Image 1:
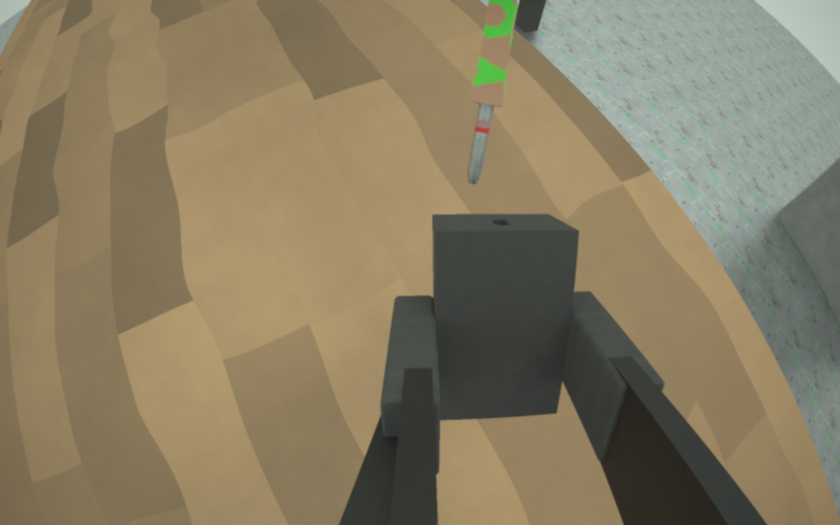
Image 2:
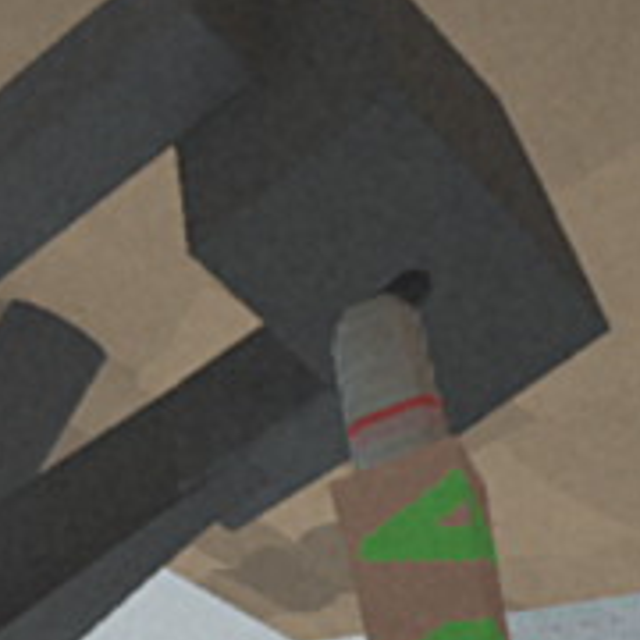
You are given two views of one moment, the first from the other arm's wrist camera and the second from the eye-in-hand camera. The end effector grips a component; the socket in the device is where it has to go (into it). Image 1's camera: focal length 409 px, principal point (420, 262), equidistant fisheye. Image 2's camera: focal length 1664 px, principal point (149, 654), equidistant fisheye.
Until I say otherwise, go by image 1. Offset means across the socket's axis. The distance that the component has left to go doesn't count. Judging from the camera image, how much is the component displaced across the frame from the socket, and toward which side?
7 mm toward the left

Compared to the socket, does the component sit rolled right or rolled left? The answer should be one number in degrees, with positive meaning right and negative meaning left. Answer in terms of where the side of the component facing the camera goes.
-14

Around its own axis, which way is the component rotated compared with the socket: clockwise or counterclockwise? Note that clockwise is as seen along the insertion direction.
clockwise

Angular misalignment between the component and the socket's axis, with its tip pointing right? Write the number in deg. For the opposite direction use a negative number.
-11

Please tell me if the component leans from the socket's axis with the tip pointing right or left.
left

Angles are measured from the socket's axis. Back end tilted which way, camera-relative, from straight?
Toward the camera.
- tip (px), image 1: (472, 182)
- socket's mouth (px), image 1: (500, 222)
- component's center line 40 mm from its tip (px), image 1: (502, 12)
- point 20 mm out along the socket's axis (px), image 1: (501, 136)
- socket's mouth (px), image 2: (395, 301)
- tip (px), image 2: (370, 307)
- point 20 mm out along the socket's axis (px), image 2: (436, 440)
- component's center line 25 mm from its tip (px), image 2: (422, 558)
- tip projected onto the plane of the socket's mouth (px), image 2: (354, 248)
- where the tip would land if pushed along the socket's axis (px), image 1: (472, 221)

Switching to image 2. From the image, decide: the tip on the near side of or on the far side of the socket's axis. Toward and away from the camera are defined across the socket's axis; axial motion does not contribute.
near side
